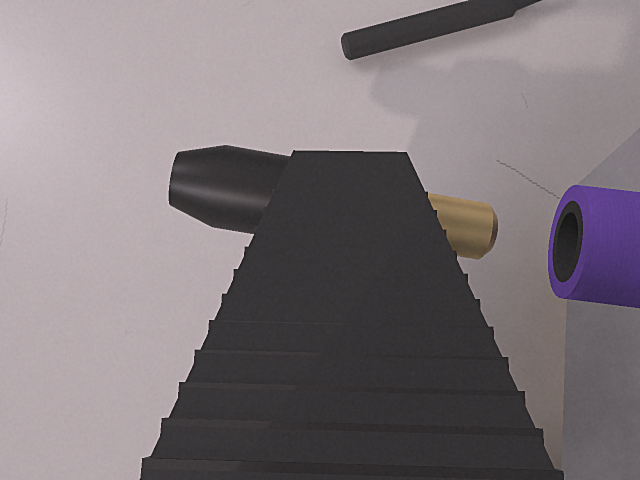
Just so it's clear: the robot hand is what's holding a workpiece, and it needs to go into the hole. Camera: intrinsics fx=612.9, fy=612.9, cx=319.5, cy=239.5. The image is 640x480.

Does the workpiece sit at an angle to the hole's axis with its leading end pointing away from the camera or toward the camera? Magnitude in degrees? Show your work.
If it were straight, the workpiece would be seen about 78° from end-on
It's seen about 70° from end-on
Its tail end leans 78 - 70 = 8° toward the camera, so its leading end points away from the camera
Final answer: away, 8 deg

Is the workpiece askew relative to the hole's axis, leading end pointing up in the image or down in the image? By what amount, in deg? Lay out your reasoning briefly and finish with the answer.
Leading end at (490,232)
50 mm back along its center line: (183,180)
If it were straight, that would be at (190,196)
The difference has a component of 14.8 px up in the image
At about 6.16 px/mm, that's 14.8 / 6.16 = 2.4 mm
Its tail end leans asin(2.4 / 50) = 3° that way, so its leading end points down in the image
Final answer: down, 3 deg
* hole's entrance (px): (566,241)
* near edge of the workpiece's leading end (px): (497,233)
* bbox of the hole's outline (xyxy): [556, 212, 578, 271]
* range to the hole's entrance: 10.7 cm
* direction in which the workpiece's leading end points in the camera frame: [0.98, 0.16, 0.08]
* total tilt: 8 deg
